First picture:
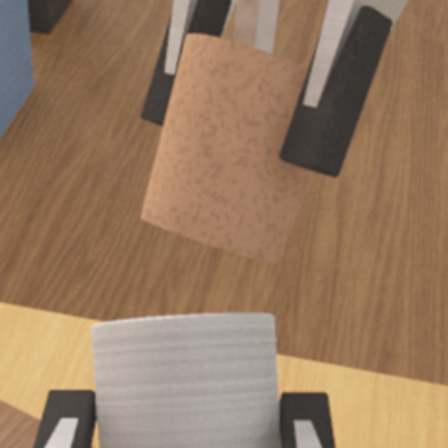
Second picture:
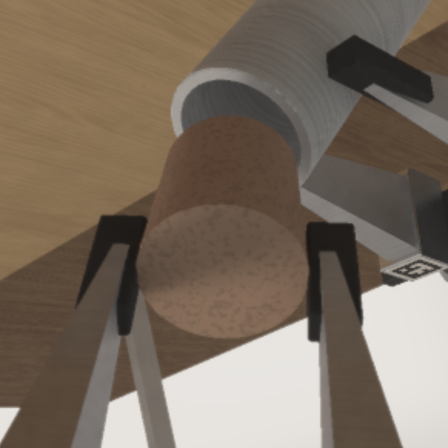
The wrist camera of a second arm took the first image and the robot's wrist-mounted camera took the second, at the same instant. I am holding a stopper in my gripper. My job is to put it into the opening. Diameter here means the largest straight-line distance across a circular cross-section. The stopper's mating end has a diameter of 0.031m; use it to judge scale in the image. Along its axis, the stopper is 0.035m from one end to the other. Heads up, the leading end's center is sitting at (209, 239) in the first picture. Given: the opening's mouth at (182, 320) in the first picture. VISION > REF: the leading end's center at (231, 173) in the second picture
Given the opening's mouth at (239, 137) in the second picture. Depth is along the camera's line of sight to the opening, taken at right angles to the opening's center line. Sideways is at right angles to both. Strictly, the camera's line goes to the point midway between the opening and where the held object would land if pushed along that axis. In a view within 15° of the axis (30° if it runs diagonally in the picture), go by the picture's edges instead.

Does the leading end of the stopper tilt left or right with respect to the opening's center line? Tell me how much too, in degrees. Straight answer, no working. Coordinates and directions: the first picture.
left, 21.8 degrees
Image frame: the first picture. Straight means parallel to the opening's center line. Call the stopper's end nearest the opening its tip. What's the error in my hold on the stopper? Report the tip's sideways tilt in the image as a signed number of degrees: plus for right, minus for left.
-21.8°
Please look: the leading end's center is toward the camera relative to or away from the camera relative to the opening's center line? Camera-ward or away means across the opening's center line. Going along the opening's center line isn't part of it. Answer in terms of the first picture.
toward
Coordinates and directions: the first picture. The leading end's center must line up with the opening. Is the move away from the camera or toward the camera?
away
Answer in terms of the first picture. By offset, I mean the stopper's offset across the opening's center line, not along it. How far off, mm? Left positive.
-6.5 mm
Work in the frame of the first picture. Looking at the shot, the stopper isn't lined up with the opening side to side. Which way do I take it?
Left
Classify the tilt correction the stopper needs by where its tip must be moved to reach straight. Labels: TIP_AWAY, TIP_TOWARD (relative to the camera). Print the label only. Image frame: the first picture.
TIP_TOWARD
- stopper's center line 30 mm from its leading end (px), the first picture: (257, 92)
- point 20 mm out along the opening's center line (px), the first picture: (176, 223)
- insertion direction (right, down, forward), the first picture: [0.06, 1.00, 0.03]
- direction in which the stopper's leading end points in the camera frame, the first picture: [-0.31, 0.92, 0.22]
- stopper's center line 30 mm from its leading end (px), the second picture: (223, 257)
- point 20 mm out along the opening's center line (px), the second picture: (200, 188)
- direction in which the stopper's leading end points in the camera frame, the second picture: [0.04, -0.59, 0.81]
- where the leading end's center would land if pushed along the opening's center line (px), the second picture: (261, 132)
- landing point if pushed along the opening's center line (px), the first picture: (214, 318)
